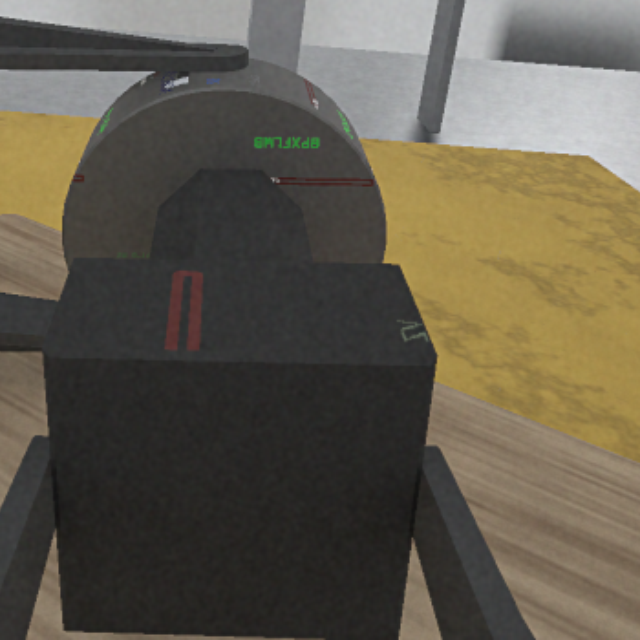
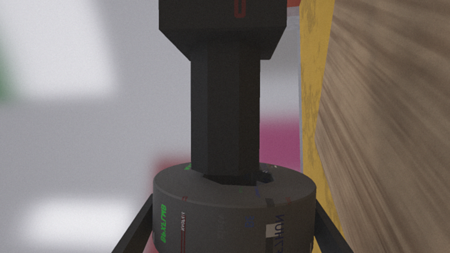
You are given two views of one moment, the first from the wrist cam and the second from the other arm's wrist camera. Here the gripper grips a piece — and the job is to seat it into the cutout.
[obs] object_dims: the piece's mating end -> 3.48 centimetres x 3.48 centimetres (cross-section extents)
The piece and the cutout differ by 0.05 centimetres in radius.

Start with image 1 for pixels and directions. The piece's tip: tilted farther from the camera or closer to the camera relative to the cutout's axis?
farther

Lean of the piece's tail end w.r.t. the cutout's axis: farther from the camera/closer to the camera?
closer

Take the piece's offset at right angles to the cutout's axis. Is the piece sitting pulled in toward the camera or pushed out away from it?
Pulled in toward the camera, 7.2 mm.

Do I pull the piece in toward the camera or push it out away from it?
Push it out away from the camera, 7.2 mm.
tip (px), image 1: (229, 235)
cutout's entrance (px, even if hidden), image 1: (228, 253)
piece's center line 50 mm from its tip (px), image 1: (231, 350)
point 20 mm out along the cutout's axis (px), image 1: (229, 295)
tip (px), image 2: (225, 166)
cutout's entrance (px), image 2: (239, 174)
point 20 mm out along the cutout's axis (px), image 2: (240, 137)
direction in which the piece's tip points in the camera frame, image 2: [0.00, 1.00, 0.05]
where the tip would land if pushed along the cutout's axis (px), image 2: (225, 174)
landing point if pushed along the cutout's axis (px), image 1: (229, 227)
